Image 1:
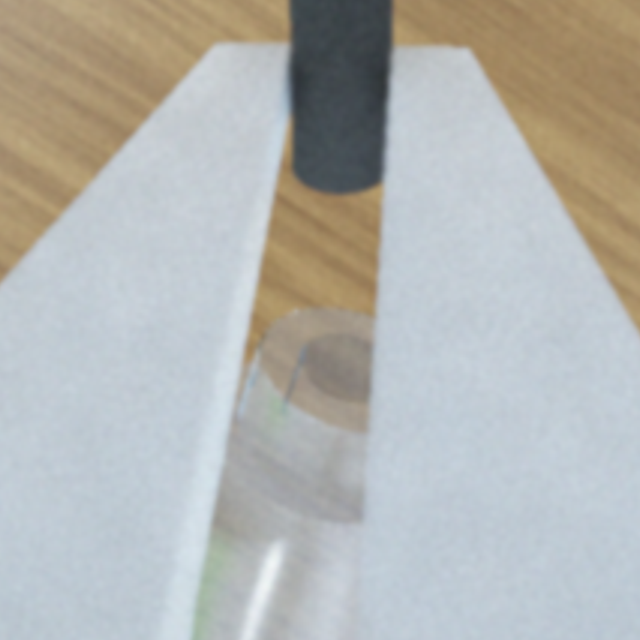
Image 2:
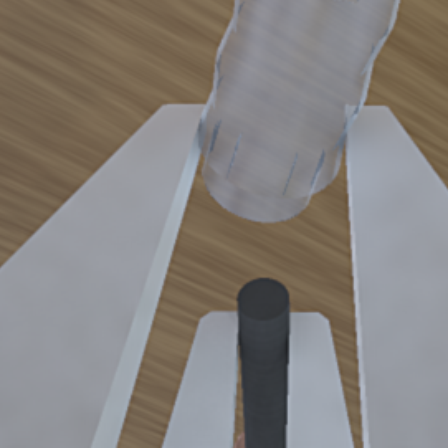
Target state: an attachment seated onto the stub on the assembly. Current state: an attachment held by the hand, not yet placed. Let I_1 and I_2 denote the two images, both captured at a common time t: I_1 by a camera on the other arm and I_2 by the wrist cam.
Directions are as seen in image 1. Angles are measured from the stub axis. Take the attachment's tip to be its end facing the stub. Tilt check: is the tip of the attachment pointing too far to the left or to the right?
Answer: right
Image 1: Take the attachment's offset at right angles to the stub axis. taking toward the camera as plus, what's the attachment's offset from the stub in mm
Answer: -2.7 mm
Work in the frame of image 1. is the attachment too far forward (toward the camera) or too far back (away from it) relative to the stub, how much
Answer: too far back, 2.7 mm
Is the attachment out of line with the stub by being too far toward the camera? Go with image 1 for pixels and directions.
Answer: No
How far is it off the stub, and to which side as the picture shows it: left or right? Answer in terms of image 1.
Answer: 0.6 mm to the right
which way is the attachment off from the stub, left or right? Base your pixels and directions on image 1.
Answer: right
